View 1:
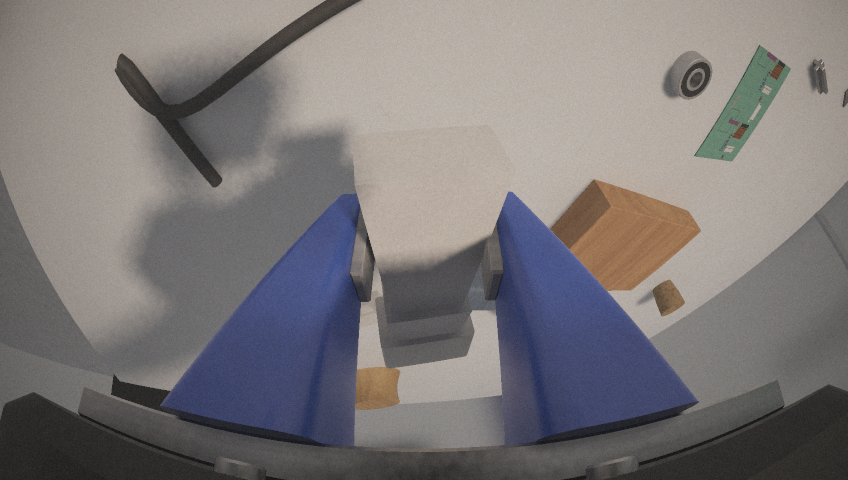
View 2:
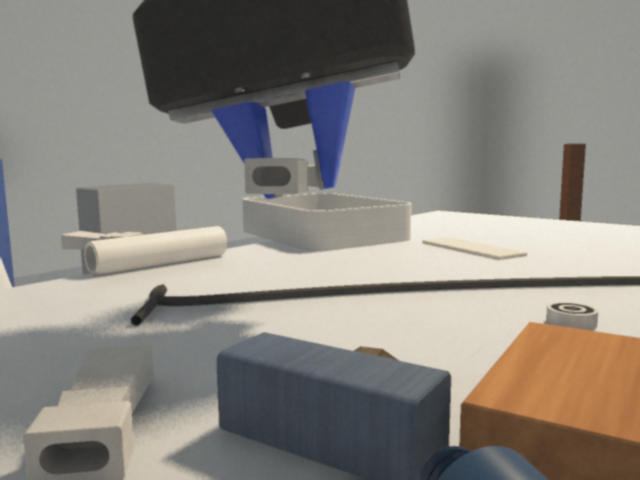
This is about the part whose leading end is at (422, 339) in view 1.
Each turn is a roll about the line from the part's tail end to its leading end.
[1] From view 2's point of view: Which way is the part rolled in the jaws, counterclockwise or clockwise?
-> clockwise
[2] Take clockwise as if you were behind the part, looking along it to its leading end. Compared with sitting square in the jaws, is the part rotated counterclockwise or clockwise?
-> counterclockwise
